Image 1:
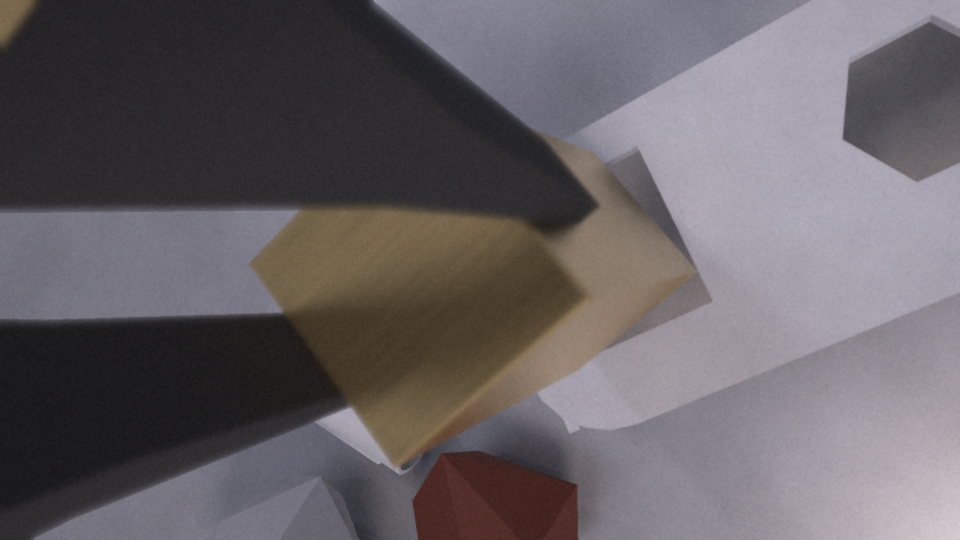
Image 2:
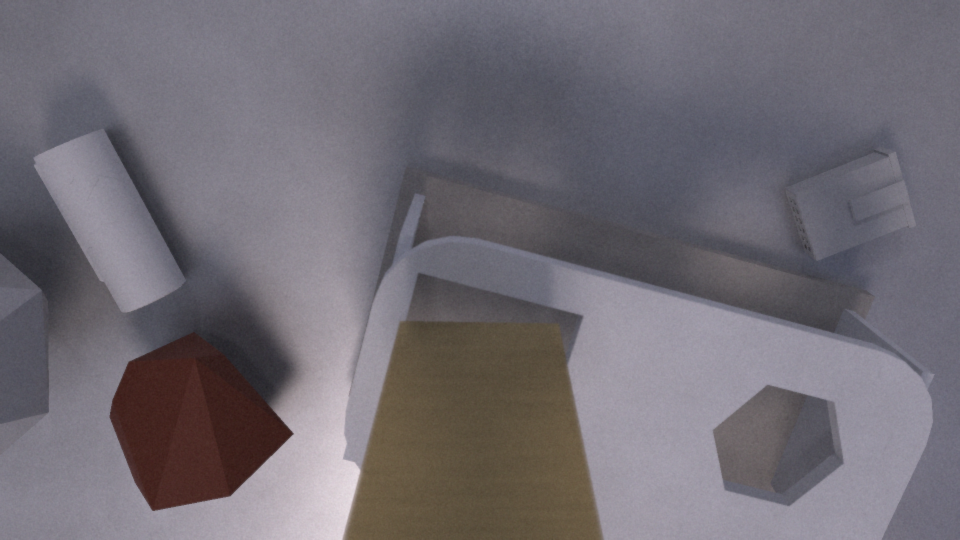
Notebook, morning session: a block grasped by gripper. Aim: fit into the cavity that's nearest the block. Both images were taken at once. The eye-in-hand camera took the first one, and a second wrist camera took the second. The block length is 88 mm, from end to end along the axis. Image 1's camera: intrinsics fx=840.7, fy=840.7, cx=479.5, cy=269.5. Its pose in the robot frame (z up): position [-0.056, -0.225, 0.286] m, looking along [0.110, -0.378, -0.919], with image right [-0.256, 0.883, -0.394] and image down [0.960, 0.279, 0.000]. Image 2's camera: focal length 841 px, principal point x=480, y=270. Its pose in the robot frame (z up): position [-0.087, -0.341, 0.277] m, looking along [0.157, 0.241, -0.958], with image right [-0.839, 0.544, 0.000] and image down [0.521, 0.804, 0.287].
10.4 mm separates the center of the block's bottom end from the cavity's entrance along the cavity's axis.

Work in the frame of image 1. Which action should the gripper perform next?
Roll the block 15 degrees clockwise, as seen from its rear end. Then slide it straight in.

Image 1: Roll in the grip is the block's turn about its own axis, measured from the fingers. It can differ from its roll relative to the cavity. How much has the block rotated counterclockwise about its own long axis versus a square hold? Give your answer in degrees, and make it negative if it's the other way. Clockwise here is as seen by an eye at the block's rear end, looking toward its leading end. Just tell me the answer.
0
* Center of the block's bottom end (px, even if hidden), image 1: x=586, y=262
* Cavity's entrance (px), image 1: x=597, y=260
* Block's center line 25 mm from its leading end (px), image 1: x=553, y=265
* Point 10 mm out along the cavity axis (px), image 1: x=585, y=259
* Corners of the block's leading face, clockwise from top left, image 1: x=489, y=254, x=594, y=156, x=694, y=271, x=579, y=366
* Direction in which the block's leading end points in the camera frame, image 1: [0.38, -0.03, 0.93]
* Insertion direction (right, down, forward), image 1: [0.39, 0.00, 0.92]
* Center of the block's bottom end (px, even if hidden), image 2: x=478, y=392
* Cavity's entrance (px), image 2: x=478, y=370
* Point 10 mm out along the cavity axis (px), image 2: x=478, y=389
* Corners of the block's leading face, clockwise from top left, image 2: x=402, y=322, x=555, y=324, x=549, y=458, x=405, y=456
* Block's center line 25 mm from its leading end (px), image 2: x=476, y=451
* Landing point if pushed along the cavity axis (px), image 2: x=478, y=373
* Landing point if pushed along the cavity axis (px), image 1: x=599, y=262
